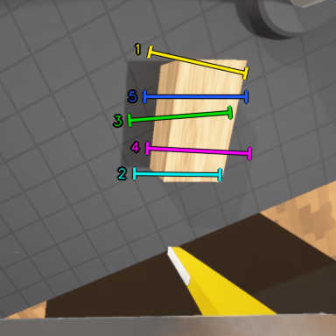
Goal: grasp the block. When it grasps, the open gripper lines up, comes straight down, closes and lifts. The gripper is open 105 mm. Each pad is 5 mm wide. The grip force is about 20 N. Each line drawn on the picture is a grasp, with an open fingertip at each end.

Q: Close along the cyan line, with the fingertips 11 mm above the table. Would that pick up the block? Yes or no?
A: No
